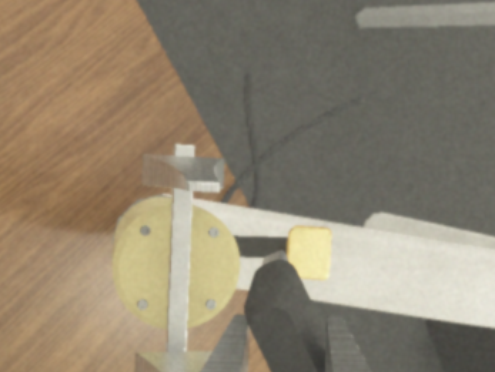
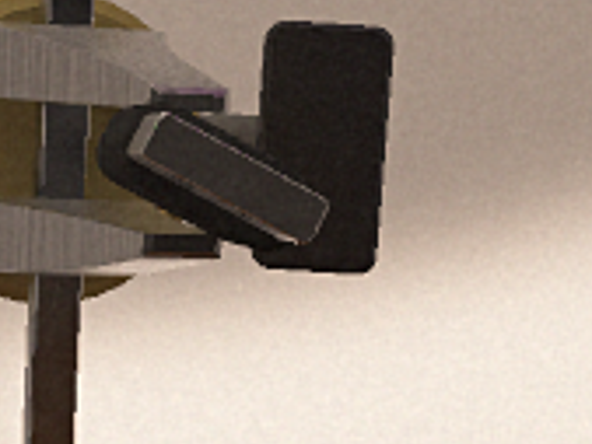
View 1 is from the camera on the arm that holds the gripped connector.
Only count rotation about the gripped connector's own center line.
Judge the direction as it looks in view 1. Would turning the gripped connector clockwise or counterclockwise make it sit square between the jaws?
clockwise

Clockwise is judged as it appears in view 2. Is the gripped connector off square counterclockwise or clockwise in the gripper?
clockwise

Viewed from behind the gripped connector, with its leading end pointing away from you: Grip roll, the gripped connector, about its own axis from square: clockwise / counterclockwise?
counterclockwise
